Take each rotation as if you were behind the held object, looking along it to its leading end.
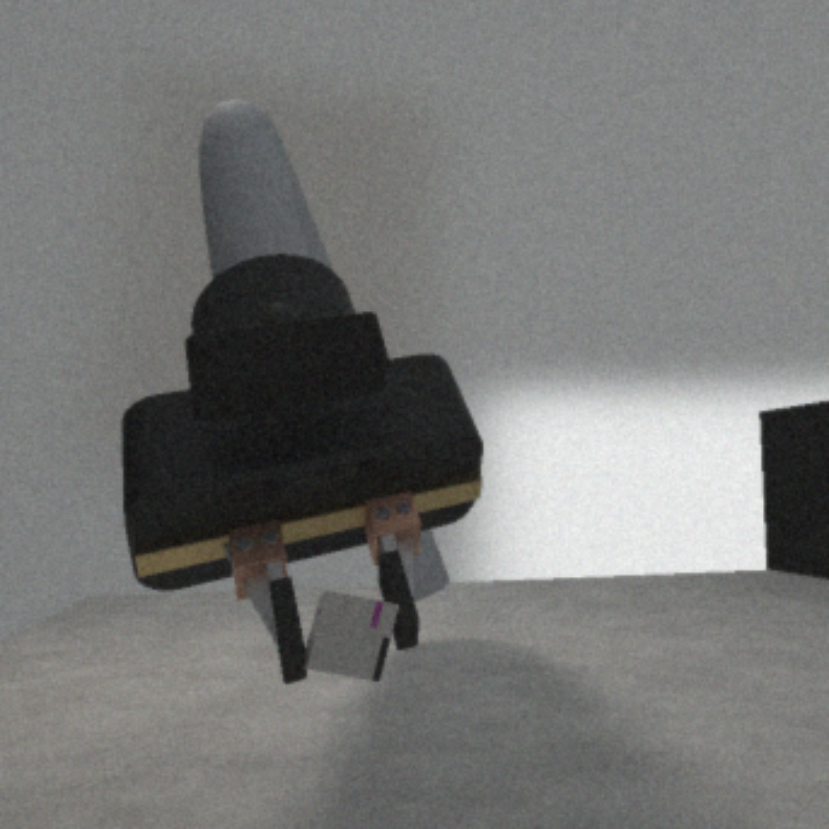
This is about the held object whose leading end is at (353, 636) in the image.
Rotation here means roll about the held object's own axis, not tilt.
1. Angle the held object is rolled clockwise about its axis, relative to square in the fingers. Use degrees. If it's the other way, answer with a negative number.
-25

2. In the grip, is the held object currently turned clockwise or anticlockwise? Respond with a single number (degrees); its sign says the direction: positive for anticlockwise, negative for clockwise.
25
